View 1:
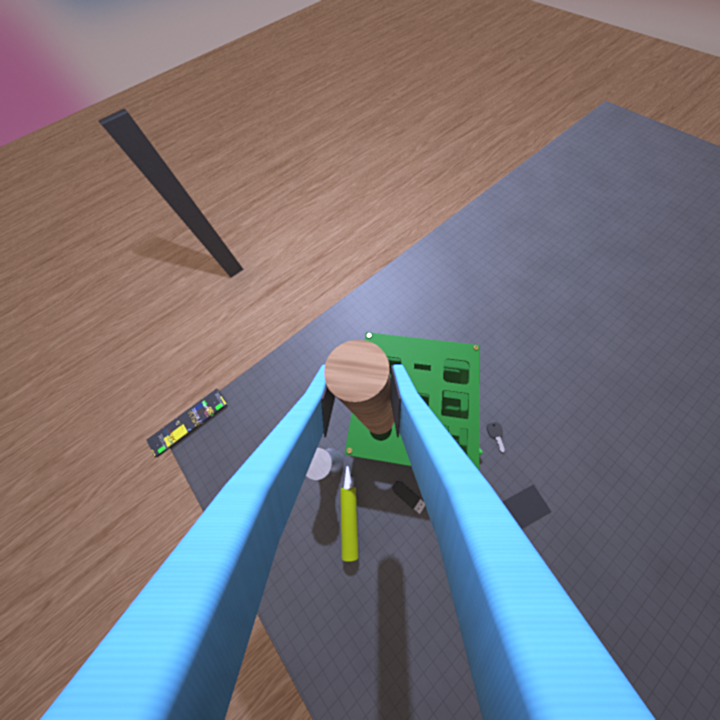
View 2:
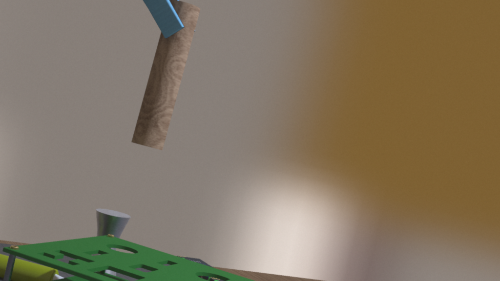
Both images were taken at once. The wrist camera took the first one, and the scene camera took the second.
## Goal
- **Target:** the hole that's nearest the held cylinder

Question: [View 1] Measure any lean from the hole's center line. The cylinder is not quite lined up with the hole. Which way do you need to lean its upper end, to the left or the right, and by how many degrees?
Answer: To the right, 4°
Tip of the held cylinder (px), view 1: (378, 418)
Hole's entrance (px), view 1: (380, 429)
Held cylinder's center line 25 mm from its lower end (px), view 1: (376, 412)
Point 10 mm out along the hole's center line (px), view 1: (380, 428)
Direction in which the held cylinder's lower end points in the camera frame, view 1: [0.12, 0.35, 0.93]
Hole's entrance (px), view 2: (122, 248)
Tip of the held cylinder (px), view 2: (146, 146)
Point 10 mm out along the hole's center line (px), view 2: (124, 237)
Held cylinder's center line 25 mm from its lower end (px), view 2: (154, 117)
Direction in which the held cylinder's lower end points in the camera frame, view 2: [-0.26, 0.97, -0.03]
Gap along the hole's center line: 89 mm
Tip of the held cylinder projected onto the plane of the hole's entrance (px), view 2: (122, 248)
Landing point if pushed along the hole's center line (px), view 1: (379, 428)
